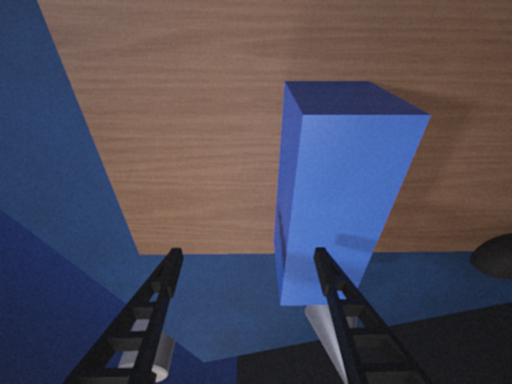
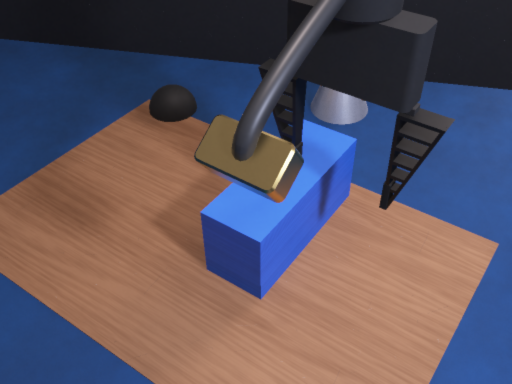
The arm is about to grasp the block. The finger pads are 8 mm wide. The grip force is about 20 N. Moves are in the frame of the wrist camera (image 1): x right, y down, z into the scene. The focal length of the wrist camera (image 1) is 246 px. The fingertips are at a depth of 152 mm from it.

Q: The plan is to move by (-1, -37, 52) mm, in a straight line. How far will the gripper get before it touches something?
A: About 18 mm

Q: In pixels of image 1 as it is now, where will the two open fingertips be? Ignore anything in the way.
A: (199, 192) and (297, 192)

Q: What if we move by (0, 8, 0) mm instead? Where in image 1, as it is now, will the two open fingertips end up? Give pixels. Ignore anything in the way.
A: (182, 265) and (314, 264)

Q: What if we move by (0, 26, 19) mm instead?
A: (191, 284) and (308, 283)

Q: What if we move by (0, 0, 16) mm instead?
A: (189, 247) and (308, 246)

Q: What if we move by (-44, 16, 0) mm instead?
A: (111, 279) and (243, 278)
